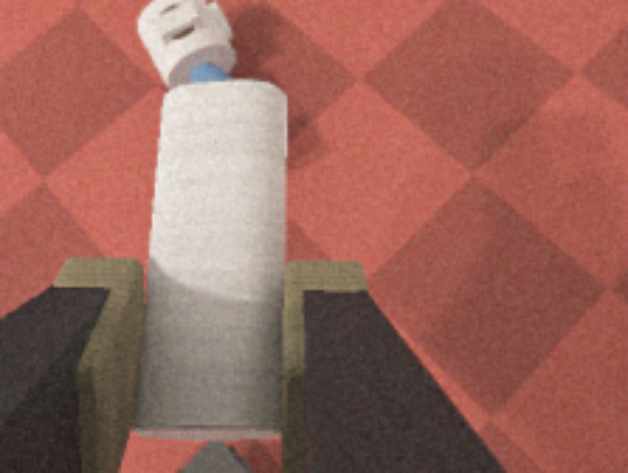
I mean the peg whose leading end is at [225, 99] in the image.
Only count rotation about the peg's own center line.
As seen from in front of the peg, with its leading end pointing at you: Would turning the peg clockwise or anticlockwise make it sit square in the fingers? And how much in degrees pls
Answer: 12° anticlockwise
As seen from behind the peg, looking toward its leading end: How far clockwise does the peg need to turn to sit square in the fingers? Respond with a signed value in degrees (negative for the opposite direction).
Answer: +12
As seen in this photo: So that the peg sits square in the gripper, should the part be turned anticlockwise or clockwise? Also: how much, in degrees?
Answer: 12° clockwise
